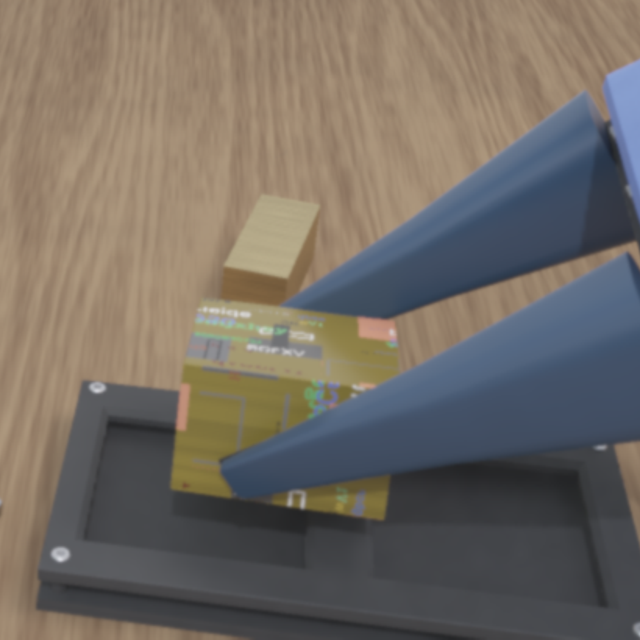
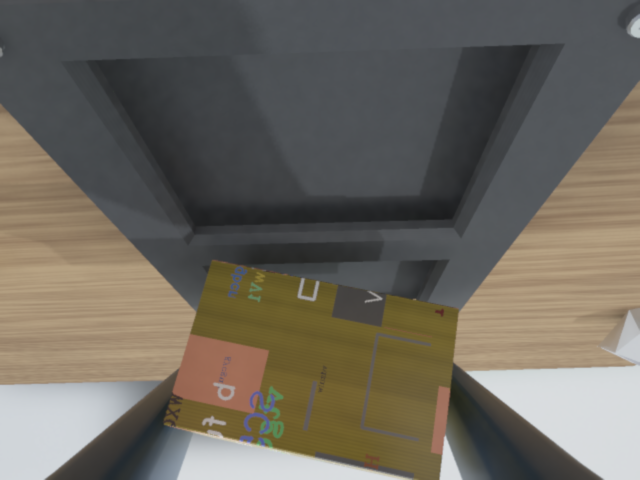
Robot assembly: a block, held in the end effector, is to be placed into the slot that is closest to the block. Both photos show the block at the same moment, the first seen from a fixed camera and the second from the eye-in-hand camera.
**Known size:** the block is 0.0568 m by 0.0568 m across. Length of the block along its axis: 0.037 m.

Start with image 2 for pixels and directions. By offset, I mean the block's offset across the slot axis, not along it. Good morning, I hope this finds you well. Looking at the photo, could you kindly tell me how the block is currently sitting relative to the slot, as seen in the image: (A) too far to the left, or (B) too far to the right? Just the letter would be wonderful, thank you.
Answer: B
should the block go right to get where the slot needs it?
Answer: no
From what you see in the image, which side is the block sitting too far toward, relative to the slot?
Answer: The right
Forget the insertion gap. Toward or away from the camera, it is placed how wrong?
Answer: Too much toward the camera
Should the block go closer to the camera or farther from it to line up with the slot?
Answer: Farther
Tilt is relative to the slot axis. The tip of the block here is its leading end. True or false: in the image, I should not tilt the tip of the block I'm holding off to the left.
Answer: False
